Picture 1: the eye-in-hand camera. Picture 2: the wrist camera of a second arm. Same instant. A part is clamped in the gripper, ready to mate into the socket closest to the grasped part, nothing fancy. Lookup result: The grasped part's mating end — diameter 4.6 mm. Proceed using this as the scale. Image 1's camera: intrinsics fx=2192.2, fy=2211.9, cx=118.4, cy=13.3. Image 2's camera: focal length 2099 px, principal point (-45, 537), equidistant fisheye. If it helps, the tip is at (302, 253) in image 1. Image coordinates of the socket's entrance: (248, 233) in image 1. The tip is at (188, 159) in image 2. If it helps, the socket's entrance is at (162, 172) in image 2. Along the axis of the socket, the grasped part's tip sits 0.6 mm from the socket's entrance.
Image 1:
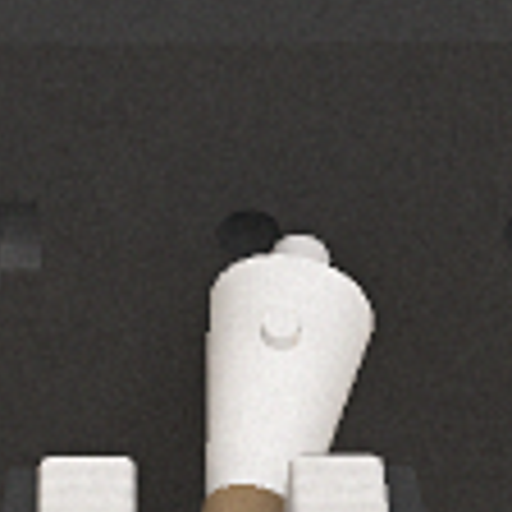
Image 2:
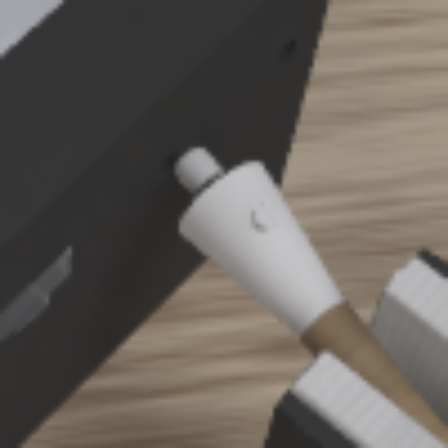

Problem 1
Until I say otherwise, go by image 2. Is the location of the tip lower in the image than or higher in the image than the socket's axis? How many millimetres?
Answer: higher, 3.0 mm

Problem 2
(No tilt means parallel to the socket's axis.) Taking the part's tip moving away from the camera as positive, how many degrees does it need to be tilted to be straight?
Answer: -3°

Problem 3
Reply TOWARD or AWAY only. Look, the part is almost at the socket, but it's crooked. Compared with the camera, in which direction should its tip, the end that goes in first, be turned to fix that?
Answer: TOWARD

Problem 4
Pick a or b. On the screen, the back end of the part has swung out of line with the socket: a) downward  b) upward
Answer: a

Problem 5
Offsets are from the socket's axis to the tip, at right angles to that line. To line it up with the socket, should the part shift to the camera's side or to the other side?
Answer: the camera's side
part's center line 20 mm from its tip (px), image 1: (263, 456)
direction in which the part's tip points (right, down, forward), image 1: [0.20, -0.64, 0.74]
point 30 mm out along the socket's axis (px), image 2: (363, 331)
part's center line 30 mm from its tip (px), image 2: (349, 352)
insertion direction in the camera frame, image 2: [-0.73, -0.64, 0.24]
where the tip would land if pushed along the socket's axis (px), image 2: (184, 156)
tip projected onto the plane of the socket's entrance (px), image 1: (301, 248)

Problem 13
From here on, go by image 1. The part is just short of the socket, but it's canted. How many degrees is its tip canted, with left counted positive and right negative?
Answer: -12°

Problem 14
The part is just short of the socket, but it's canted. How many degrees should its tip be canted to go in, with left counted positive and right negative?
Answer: +12°
